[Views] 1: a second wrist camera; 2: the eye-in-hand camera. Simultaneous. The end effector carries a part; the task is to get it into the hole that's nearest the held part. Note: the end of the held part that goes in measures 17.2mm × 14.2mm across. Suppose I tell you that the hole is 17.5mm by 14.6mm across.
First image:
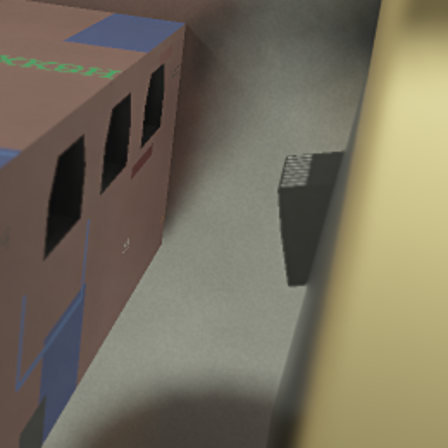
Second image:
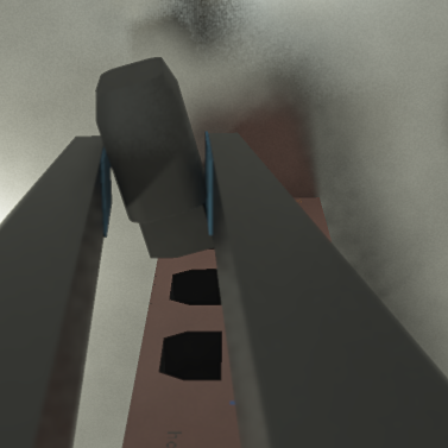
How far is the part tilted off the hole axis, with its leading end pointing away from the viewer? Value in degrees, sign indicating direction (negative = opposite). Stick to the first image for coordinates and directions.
+5.3
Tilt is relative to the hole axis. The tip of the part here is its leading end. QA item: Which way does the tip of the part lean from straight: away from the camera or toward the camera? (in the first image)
The tip leans 5.3° away from the camera.
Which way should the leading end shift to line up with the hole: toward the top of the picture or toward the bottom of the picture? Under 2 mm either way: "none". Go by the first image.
none
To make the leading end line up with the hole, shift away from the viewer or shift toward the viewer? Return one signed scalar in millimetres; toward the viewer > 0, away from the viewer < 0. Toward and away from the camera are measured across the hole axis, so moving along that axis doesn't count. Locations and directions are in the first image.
-1.3
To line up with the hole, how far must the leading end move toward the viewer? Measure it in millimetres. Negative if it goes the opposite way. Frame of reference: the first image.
-1.3
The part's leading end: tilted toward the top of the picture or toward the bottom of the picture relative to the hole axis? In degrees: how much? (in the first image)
down, 12.3 degrees
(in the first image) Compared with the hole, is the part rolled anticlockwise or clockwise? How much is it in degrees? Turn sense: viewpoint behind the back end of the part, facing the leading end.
anticlockwise, 5.5 degrees
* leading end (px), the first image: (287, 215)
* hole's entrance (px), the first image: (67, 192)
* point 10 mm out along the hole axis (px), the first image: (137, 200)
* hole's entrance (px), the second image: (191, 354)
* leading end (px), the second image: (181, 236)
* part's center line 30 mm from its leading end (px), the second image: (143, 114)
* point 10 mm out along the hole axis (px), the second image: (189, 318)
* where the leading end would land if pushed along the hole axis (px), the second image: (187, 357)
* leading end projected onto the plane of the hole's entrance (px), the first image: (65, 188)
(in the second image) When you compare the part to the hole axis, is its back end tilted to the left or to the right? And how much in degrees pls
left, 13.4 degrees
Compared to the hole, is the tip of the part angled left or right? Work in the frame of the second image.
Right.
